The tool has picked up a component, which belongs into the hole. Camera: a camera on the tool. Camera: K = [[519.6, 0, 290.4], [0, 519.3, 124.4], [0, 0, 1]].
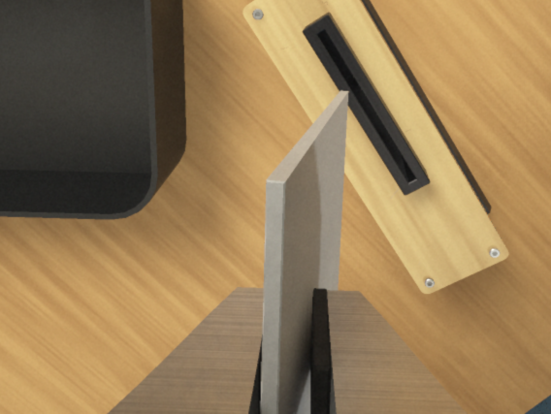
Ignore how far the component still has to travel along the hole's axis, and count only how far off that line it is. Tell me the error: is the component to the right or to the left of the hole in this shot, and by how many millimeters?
To the left, 10.8 millimeters
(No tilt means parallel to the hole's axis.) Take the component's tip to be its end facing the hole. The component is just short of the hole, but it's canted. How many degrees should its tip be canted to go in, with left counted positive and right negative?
+4°
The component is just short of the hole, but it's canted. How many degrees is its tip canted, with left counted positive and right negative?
-4°
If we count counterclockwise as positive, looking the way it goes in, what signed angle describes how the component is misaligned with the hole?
-34°
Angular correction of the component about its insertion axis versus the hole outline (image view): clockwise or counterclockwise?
counterclockwise
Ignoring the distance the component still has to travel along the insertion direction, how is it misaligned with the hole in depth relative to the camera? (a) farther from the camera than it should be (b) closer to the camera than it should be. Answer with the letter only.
a
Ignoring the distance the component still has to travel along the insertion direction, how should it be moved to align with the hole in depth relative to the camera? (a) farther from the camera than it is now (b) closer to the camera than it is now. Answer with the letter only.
b
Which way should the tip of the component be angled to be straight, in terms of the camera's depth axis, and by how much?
Toward the camera, 7°
